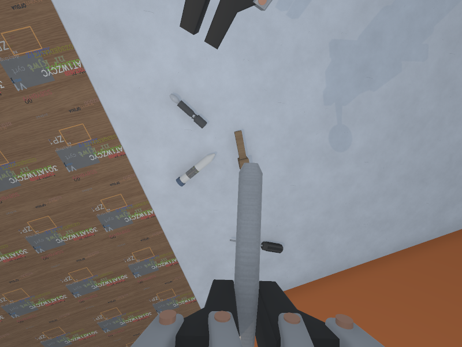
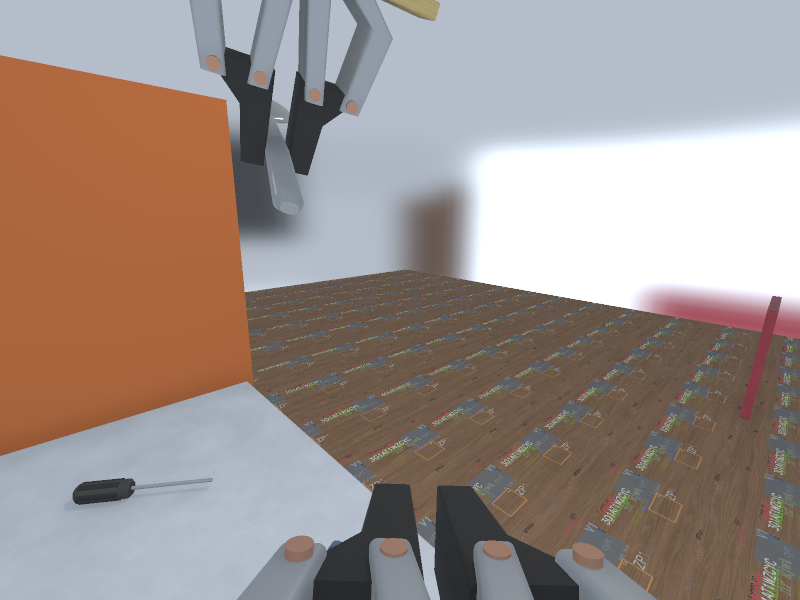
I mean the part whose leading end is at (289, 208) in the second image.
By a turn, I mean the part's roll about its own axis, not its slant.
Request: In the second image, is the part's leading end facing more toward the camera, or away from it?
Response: Toward
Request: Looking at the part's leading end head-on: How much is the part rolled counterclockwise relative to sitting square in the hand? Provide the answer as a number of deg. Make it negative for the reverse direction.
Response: -4.9
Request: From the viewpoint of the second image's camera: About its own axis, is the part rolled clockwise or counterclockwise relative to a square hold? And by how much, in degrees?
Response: Clockwise, 4.9°
